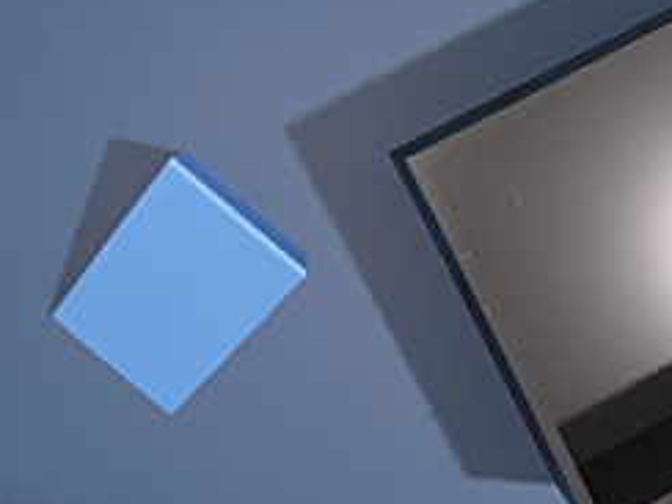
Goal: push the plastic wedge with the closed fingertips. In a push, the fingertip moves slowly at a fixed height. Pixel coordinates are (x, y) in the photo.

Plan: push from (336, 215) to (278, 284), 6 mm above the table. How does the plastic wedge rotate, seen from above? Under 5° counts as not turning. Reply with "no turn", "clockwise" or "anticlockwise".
clockwise
